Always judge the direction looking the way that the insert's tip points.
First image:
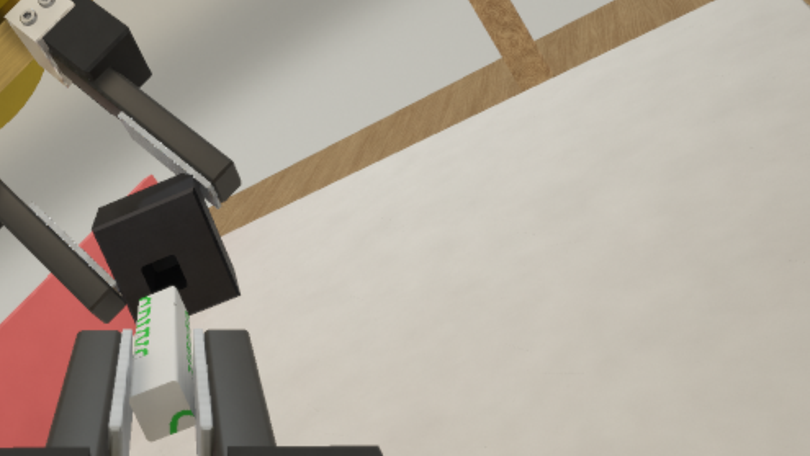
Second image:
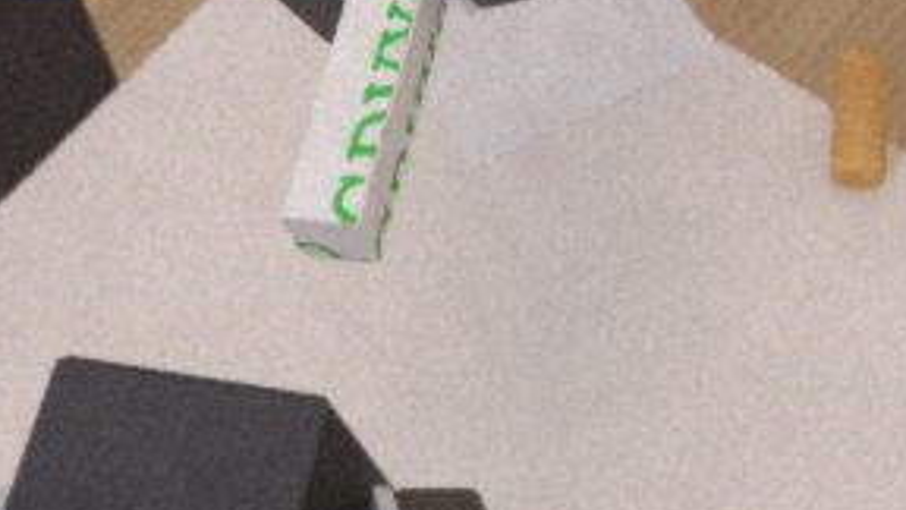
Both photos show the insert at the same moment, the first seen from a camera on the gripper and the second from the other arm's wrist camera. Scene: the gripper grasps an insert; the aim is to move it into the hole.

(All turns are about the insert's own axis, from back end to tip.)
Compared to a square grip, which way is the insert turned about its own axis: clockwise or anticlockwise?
anticlockwise

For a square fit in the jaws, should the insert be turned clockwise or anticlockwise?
clockwise
